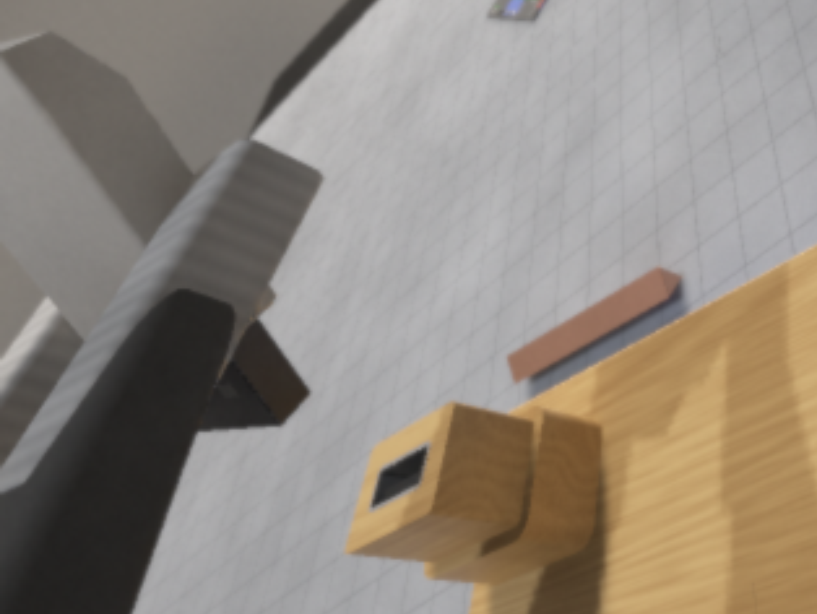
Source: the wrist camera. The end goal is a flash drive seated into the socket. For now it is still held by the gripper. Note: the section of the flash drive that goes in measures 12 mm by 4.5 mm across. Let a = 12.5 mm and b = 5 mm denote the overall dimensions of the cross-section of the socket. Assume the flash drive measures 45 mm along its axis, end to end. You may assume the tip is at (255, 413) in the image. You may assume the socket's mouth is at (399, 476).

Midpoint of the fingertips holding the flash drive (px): (194, 216)
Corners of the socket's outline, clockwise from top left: (380, 470), (428, 444), (419, 483), (370, 509)
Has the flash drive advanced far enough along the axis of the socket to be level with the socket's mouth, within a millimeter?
No
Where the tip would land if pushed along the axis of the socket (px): (473, 455)
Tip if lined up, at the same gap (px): (189, 442)
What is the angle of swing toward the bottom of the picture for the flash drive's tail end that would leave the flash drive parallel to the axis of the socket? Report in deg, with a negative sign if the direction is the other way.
30.7
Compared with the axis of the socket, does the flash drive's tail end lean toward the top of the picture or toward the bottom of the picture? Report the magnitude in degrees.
30.7 deg up
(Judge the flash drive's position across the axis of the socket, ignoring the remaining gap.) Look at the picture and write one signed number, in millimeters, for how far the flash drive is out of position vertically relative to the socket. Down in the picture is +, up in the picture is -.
-4 mm
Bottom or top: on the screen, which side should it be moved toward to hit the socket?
bottom
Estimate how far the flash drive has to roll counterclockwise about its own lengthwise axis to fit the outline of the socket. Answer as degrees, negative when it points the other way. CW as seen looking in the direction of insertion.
4.3
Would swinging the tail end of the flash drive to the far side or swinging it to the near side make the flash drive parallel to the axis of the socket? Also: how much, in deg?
16.4 deg to the far side
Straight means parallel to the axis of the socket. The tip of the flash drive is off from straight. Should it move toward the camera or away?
toward
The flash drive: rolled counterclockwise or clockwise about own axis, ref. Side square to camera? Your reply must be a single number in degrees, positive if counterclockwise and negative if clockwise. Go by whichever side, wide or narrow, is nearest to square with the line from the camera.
29.5
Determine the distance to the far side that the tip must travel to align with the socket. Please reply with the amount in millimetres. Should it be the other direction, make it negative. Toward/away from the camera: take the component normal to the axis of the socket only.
19
